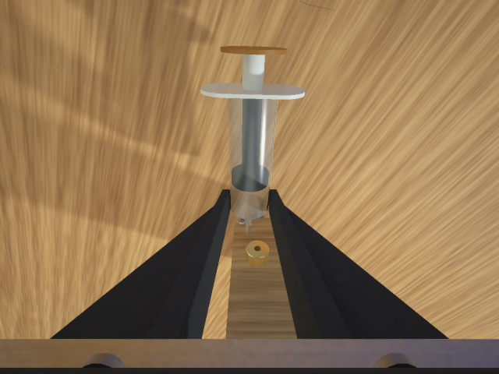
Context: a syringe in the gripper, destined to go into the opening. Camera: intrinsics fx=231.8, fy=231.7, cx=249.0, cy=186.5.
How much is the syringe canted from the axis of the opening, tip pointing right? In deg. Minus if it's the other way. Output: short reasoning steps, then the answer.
Tip at (248,232)
50 mm back along its center line: (250,161)
If it were straight, that would be at (248,161)
The difference has a component of 1.8 px right
At about 1.95 px/mm, that's 1.8 / 1.95 = 0.9 mm
Its back end leans asin(0.9 / 50) = 1° that way, so its tip points left
So: -1
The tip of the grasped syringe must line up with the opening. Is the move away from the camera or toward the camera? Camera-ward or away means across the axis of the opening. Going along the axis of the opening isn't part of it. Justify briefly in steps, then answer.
Tip at (248,232), opening at (257,248)
Gap along the axis ≈ 0.7 mm
Pushed straight in, it lands at (248,233)
Its miss has a component of 15.1 px away from the camera
Scale that way ≈ 1.21 px/mm
Offset = 15.1 / 1.21 = 12.5 mm
So: toward
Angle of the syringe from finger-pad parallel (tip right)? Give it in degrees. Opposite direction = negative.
-1
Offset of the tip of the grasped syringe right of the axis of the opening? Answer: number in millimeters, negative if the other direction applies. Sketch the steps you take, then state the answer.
Tip at (248,232), opening at (257,248)
Gap along the axis ≈ 0.7 mm
Pushed straight in, it lands at (248,233)
Its miss has a component of 9.4 px left
Scale that way ≈ 1.64 px/mm
Offset = 9.4 / 1.64 = 5.7 mm
So: -5.7
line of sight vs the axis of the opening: 42°
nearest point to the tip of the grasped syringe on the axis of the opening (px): (257,247)
